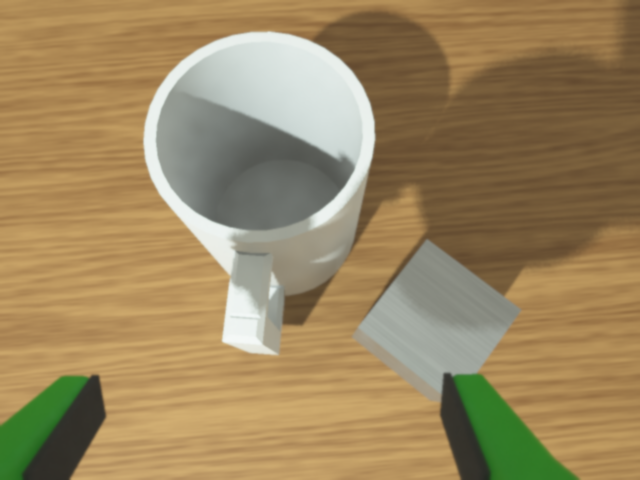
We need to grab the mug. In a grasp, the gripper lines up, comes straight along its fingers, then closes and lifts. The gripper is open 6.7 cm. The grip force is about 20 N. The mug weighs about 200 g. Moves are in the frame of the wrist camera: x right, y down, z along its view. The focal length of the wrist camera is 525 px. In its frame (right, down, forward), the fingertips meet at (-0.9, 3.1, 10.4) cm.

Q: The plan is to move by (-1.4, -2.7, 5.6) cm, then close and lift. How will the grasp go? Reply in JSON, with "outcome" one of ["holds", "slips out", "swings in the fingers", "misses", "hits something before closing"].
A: {"outcome": "slips out"}

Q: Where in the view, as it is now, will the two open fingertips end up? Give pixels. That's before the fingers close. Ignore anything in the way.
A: (133, 252) and (352, 251)

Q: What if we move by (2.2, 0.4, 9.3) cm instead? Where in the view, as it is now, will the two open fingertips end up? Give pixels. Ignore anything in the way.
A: (264, 333) and (442, 333)
